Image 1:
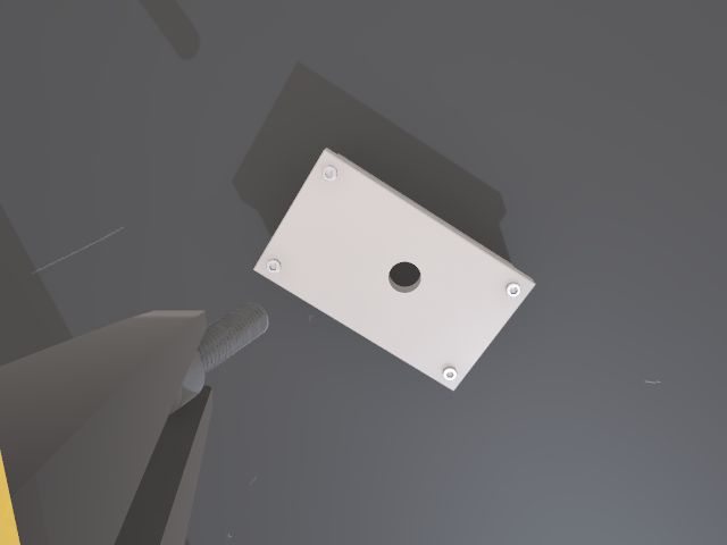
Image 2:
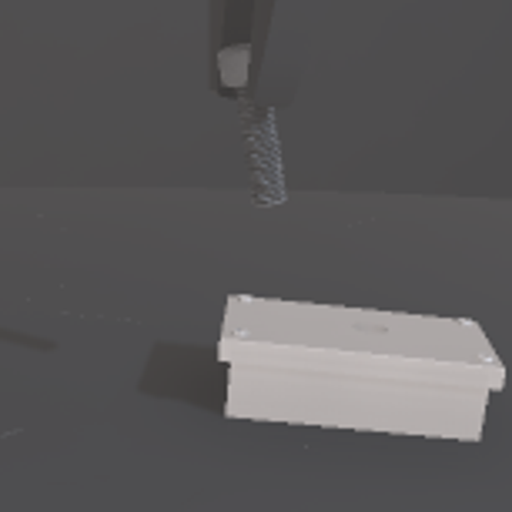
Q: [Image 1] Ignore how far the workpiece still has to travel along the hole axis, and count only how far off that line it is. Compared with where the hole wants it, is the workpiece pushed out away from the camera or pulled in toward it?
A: Pushed out
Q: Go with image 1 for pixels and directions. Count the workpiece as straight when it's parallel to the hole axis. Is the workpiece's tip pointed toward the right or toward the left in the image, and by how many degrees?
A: Toward the right, 15°
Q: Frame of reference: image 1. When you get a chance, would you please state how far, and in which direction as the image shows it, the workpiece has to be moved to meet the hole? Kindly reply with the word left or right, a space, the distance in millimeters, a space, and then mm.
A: right 39.5 mm
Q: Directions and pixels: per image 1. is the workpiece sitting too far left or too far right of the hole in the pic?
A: too far left
